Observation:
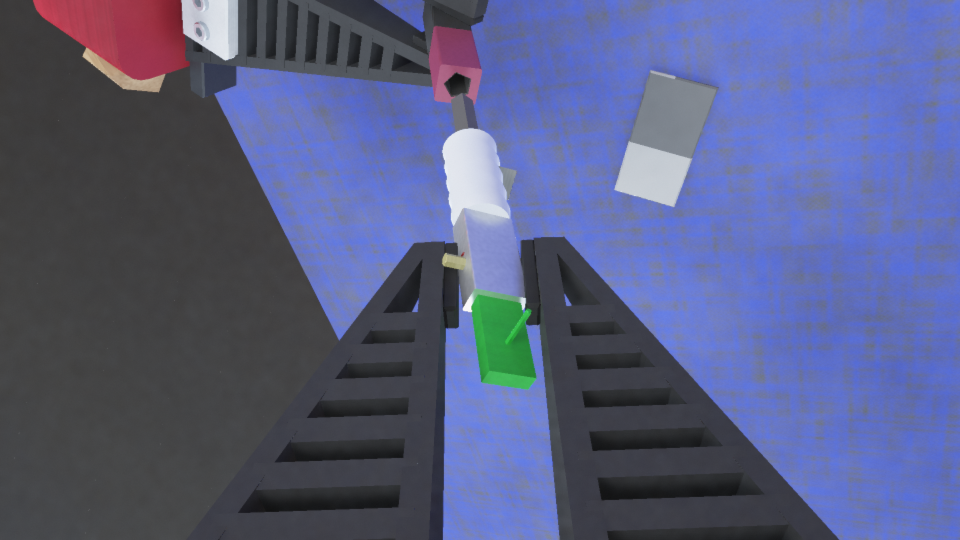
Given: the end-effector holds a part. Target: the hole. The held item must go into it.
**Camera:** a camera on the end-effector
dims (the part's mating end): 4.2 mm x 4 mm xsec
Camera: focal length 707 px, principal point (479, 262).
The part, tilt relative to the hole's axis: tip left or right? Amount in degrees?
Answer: Right, 1 degree
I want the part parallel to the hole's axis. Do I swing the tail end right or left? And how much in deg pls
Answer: Right, 1 degree
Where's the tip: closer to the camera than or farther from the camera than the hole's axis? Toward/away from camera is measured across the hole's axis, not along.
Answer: Farther
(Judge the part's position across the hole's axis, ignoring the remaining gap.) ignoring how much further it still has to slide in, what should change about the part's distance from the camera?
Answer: make it closer
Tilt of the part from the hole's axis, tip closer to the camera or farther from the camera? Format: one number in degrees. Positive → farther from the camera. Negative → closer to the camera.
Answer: -2
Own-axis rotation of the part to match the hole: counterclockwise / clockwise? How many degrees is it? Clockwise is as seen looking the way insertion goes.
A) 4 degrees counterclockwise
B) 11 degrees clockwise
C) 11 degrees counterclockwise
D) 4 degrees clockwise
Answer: C
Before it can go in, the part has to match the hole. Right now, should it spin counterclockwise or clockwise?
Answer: counterclockwise
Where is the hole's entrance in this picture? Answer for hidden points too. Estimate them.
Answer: (458, 85)
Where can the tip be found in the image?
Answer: (461, 102)
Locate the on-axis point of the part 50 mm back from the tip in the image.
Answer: (495, 299)
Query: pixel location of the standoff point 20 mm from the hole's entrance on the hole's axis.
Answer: (469, 143)
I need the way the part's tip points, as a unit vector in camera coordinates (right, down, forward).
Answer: [-0.11, -0.71, 0.70]
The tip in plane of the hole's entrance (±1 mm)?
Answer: No
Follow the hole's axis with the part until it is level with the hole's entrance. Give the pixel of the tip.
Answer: (459, 92)
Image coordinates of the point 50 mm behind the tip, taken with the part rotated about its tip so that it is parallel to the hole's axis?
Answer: (498, 289)
